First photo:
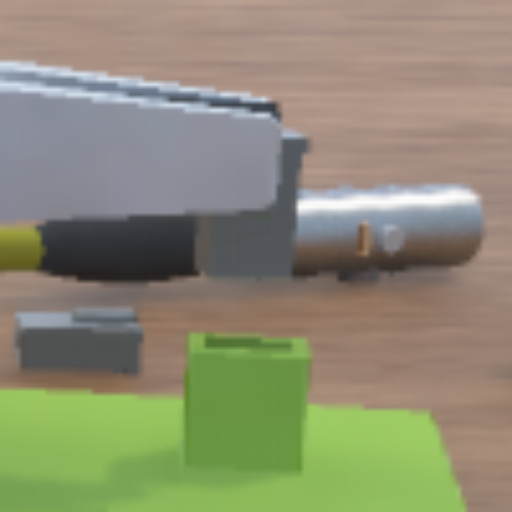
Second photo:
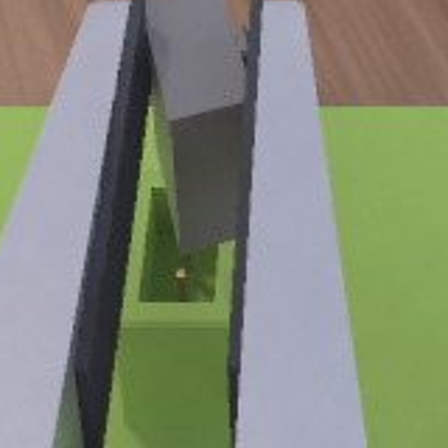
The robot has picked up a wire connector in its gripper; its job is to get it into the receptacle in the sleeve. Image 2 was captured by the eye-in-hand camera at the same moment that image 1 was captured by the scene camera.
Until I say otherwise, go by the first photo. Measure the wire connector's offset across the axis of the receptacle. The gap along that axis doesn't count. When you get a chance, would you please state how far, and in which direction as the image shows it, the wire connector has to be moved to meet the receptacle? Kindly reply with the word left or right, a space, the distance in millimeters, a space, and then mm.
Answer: right 1.6 mm

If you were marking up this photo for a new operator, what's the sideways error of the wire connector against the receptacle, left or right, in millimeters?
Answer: Left, 1.6 mm

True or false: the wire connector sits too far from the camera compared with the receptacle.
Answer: False

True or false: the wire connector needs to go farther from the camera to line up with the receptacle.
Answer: True

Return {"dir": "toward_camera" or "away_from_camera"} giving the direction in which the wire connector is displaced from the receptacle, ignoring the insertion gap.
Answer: {"dir": "toward_camera"}
